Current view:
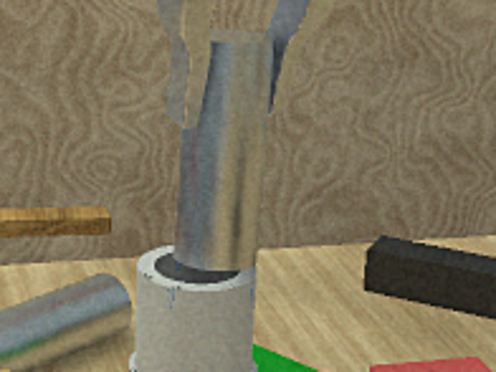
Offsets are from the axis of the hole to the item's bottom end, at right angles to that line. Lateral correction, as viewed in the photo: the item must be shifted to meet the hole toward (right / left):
Left

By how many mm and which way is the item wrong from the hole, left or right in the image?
6 mm right

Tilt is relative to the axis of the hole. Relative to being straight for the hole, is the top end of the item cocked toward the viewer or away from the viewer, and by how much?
Away from the viewer, 4°

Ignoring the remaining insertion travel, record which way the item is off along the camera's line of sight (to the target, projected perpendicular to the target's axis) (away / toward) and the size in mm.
Away, 6 mm

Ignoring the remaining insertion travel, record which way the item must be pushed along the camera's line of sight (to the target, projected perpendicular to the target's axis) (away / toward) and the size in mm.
Toward, 6 mm

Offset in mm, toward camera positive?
-6 mm
